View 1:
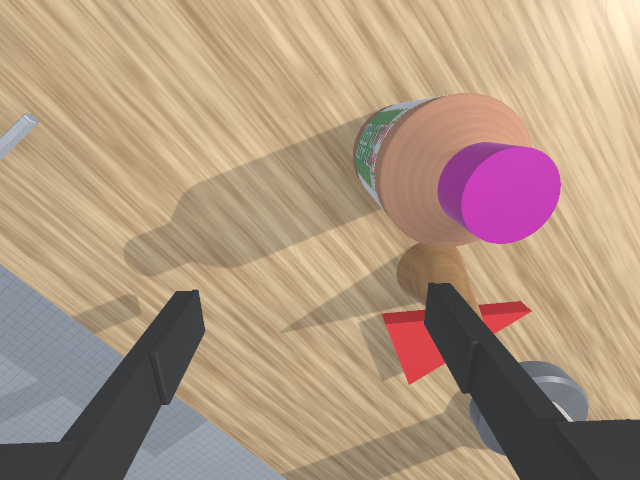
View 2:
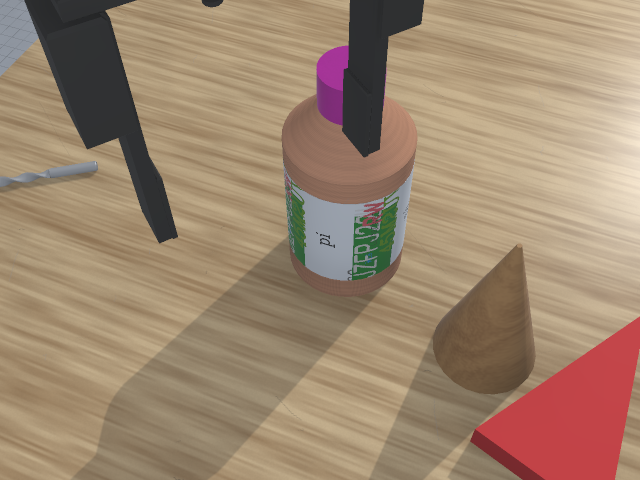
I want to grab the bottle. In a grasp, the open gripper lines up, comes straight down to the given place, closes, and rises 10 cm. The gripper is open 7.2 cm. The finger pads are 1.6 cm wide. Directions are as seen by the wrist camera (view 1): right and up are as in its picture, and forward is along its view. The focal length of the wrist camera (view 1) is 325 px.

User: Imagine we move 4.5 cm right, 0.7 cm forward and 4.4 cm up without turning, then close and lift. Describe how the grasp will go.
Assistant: It's held firmly, and lifts cleanly.
